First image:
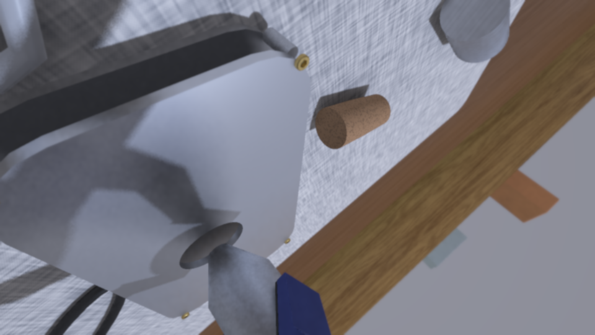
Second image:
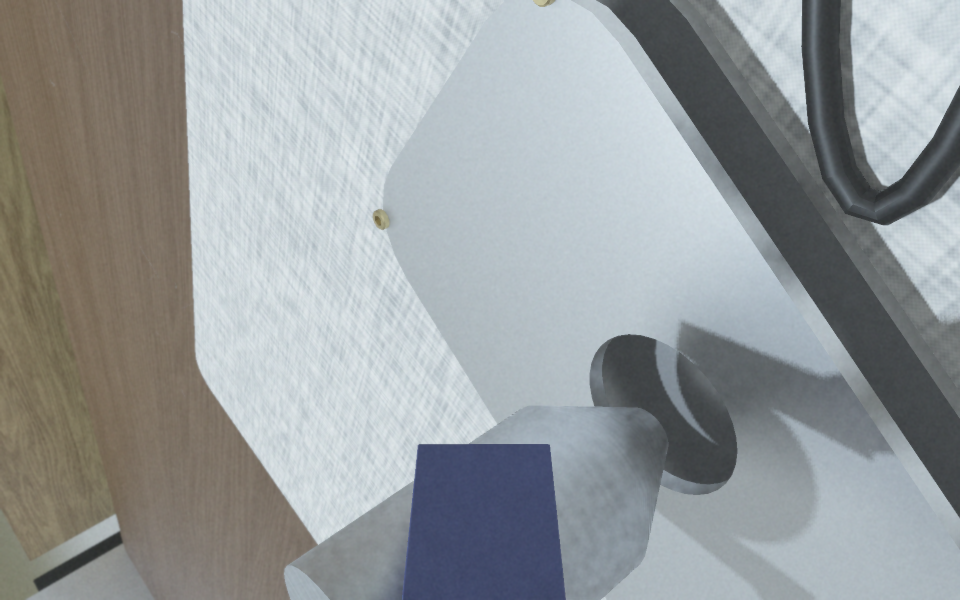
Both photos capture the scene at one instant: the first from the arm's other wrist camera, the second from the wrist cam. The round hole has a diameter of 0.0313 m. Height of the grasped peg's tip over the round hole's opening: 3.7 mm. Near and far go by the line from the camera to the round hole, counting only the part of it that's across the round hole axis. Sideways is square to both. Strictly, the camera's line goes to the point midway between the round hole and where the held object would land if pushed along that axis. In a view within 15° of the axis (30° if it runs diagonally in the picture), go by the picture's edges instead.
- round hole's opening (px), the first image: (213, 245)
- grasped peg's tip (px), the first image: (217, 250)
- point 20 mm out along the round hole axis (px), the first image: (236, 282)
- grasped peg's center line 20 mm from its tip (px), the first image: (243, 287)
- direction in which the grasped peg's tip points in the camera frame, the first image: [-0.65, -0.65, 0.41]
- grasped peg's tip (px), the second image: (645, 431)
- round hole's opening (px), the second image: (657, 415)
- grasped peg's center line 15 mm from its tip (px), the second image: (586, 478)
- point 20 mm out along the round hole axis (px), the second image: (580, 475)
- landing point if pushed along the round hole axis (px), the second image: (659, 421)
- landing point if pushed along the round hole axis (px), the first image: (213, 244)
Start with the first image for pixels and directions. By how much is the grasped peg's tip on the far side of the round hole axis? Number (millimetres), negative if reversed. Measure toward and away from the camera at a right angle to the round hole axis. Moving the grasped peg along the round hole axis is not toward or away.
-1
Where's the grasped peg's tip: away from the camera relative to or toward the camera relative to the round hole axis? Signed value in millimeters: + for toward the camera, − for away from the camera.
1
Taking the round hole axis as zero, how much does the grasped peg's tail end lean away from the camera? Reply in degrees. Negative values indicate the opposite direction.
0
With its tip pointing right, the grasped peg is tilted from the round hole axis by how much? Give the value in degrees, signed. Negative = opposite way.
-2
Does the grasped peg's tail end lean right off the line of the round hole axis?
yes
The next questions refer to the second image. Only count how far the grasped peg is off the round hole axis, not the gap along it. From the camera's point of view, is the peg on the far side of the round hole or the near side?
The far side
